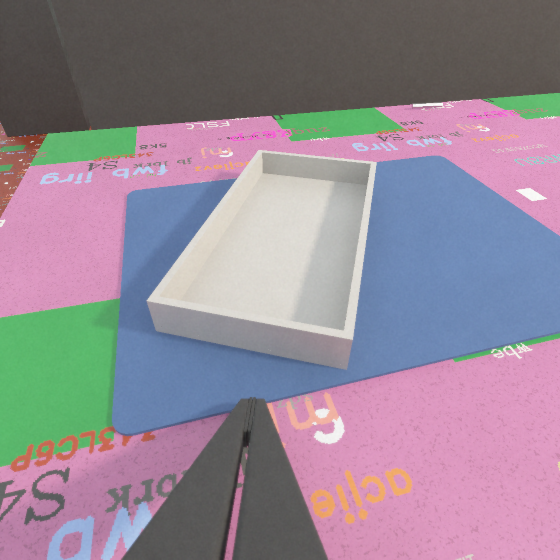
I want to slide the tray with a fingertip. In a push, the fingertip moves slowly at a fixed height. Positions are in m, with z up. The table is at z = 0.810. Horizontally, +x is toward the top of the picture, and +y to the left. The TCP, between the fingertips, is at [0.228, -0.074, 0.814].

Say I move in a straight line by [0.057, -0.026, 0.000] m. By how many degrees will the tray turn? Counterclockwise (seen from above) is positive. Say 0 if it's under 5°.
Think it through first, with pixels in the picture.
The push goes from [252, 404] to [310, 303].
In the picture, it goes mostly up.
The center of mass is at [289, 234].
The push's line passes right of the center of mass.
Pushing up, right of the center of mass, turns it counterclockwise.
Answer: 8
